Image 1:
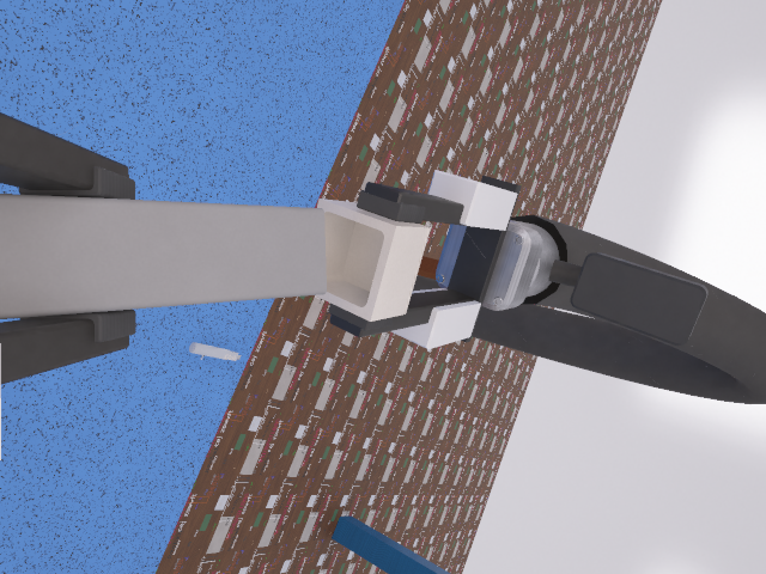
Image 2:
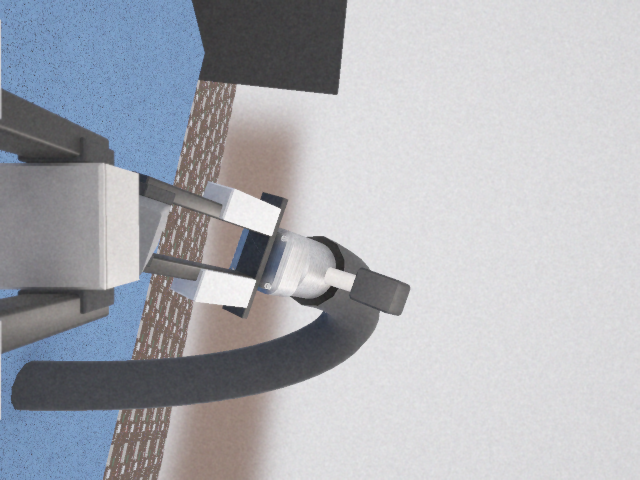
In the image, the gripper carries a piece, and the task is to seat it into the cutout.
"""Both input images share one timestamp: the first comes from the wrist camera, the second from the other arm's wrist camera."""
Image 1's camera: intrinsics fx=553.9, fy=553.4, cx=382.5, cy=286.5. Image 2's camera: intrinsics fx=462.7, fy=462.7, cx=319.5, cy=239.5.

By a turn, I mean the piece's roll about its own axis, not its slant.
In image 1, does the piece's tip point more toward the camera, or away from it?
Away
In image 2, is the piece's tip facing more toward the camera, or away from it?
Toward
